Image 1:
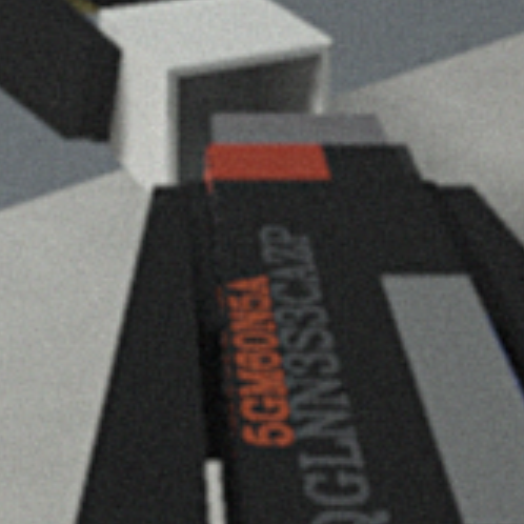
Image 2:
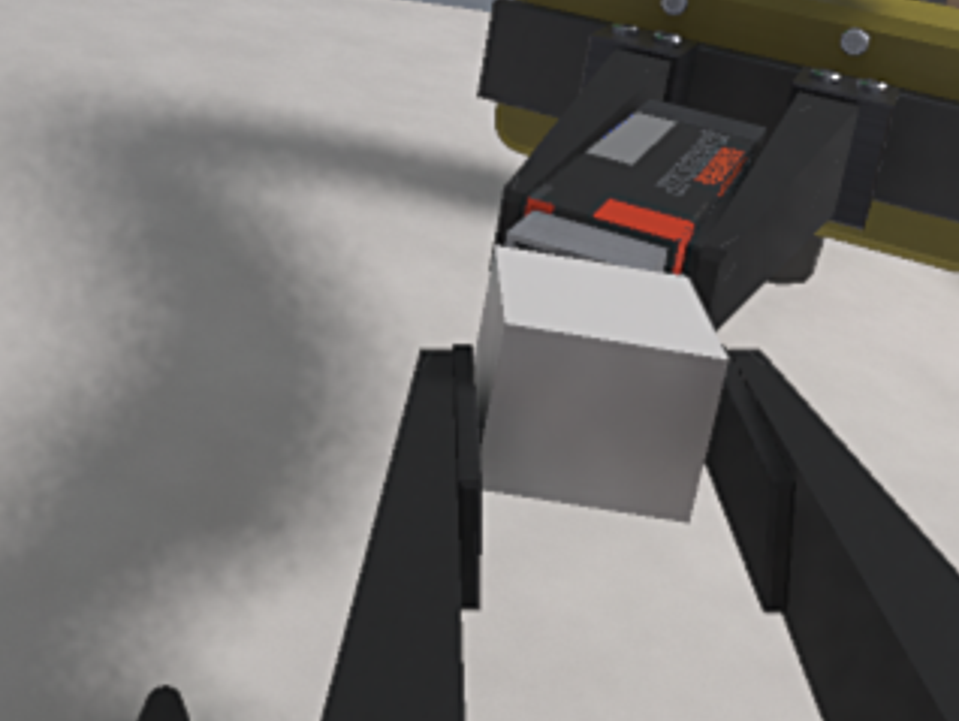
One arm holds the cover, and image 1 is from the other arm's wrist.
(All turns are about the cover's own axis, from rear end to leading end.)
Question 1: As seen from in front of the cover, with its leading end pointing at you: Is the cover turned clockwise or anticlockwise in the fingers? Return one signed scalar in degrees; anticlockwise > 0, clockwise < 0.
10

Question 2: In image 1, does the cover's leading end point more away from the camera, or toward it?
Toward

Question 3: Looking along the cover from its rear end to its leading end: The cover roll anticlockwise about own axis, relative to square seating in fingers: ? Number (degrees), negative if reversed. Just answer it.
-10

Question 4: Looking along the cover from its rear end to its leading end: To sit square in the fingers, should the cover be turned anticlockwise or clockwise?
Anticlockwise

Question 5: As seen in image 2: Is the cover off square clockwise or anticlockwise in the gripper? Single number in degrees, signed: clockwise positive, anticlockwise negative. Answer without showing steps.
10
